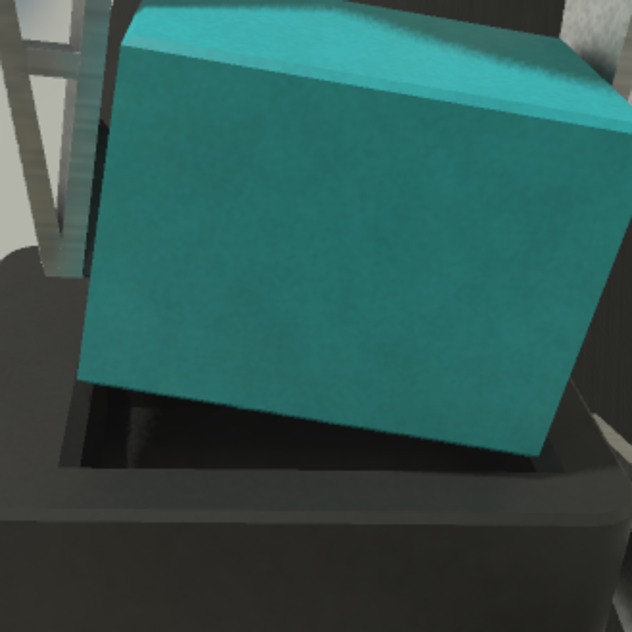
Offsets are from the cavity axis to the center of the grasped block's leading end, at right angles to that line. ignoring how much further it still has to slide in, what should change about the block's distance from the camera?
make it farther
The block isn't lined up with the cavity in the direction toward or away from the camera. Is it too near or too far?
Too near
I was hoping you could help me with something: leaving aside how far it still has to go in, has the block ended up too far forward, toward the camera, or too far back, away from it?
forward
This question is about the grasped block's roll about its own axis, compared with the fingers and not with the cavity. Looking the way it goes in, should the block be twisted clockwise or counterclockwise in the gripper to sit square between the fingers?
It should be twisted counterclockwise in the gripper.
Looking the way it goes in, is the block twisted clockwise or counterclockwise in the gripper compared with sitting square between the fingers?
It's twisted clockwise in the gripper.
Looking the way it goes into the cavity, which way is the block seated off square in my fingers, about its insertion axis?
Clockwise
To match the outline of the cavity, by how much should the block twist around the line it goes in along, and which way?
Anticlockwise, 3°.
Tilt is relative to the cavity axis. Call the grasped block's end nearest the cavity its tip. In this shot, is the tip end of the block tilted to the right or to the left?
It's tilted to the left.
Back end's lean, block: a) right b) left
a
